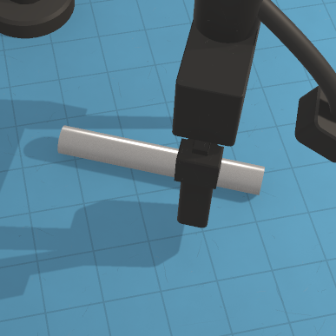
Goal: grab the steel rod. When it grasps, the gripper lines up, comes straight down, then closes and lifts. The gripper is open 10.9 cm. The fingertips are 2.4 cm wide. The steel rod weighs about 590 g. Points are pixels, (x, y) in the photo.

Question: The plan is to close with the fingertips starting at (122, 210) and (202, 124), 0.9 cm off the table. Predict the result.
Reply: It slips out as the fingers close.
